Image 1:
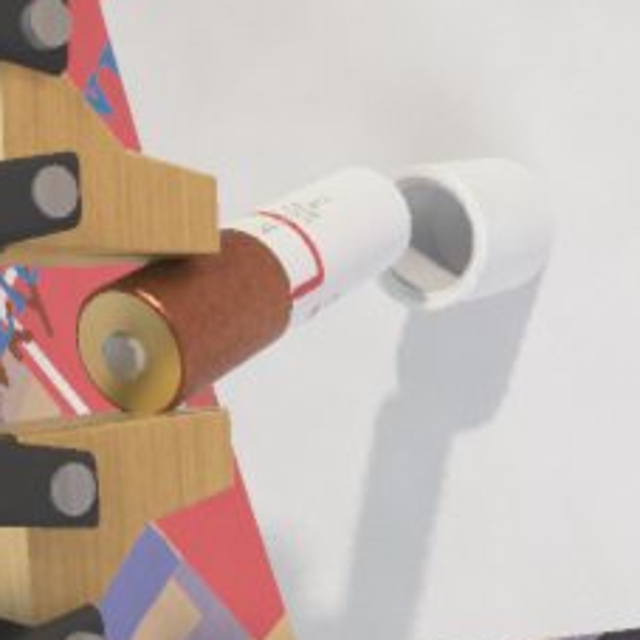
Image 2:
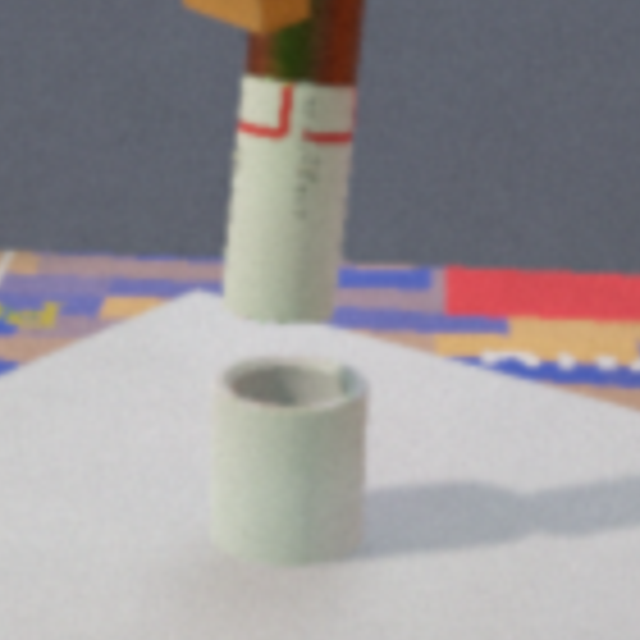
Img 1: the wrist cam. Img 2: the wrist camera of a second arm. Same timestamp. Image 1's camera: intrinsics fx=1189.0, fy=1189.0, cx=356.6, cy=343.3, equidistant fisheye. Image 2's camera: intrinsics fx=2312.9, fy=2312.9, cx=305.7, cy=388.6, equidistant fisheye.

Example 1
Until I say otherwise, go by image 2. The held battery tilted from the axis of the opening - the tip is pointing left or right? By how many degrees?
4° left

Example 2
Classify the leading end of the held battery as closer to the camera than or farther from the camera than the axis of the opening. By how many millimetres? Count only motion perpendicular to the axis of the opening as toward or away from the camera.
4.0 mm closer

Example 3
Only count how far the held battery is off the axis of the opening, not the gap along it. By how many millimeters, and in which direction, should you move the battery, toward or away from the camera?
4.0 mm away from the camera

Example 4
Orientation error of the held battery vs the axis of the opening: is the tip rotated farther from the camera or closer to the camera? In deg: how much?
10° closer

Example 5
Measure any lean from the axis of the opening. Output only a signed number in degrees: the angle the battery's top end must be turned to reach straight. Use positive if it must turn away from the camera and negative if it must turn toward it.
-10

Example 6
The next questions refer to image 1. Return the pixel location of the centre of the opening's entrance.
(420, 239)

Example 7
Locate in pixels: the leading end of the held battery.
(363, 219)

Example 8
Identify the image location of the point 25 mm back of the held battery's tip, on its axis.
(262, 276)

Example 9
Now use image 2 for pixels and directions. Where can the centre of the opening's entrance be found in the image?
(289, 380)

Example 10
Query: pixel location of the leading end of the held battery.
(277, 314)

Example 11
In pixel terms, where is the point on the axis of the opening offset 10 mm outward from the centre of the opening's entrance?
(291, 308)

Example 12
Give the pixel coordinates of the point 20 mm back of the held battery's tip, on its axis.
(293, 158)

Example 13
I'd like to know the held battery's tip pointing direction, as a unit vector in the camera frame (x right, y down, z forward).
[-0.10, 0.97, 0.21]

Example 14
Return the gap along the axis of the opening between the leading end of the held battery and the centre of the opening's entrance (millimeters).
10.7

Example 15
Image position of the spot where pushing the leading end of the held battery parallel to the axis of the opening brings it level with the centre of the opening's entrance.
(275, 391)

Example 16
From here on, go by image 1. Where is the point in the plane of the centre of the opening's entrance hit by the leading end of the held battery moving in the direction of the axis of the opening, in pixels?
(406, 211)
